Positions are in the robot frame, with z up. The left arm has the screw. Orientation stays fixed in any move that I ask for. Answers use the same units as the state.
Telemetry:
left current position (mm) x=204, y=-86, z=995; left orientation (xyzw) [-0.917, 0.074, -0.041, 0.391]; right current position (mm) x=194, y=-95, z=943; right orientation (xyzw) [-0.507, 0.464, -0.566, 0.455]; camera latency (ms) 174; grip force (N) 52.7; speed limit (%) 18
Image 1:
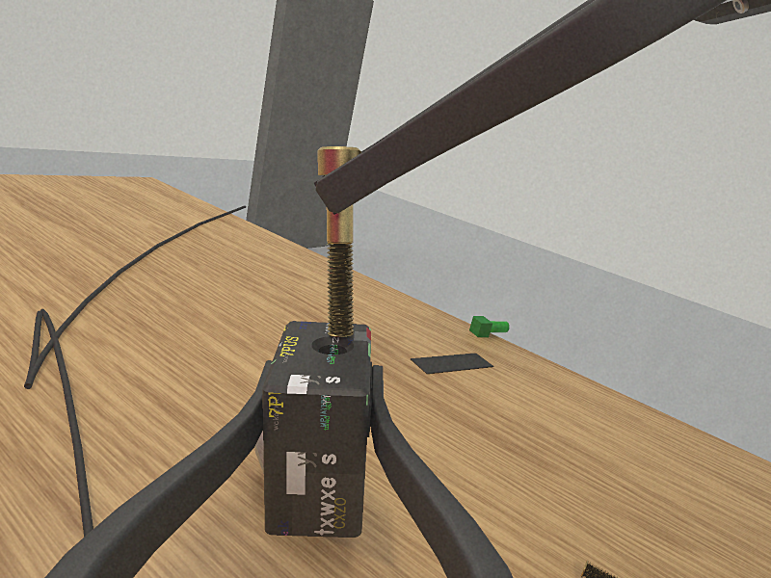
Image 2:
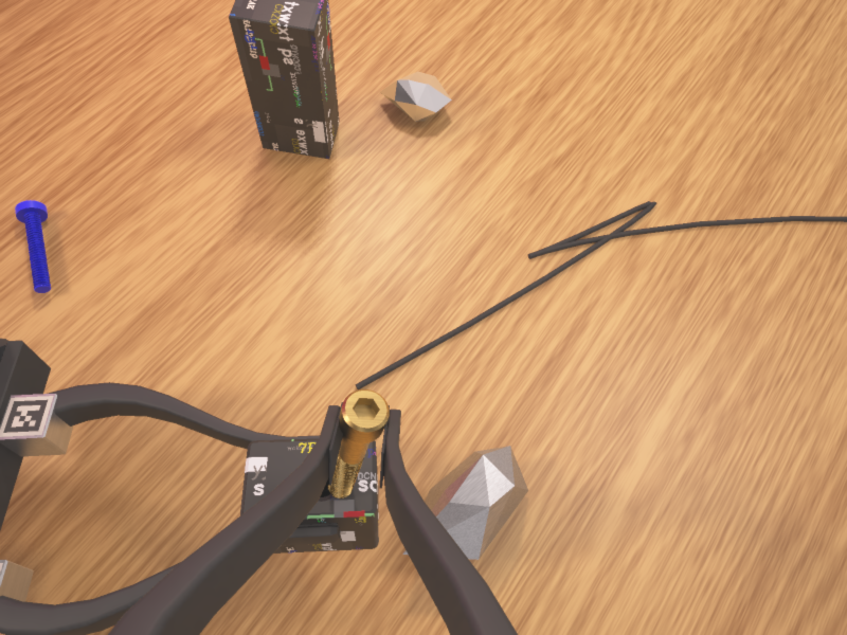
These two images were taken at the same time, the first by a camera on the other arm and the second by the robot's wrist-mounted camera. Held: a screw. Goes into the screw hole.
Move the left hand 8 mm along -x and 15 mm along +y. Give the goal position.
x=196, y=-71, z=995

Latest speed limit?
18%
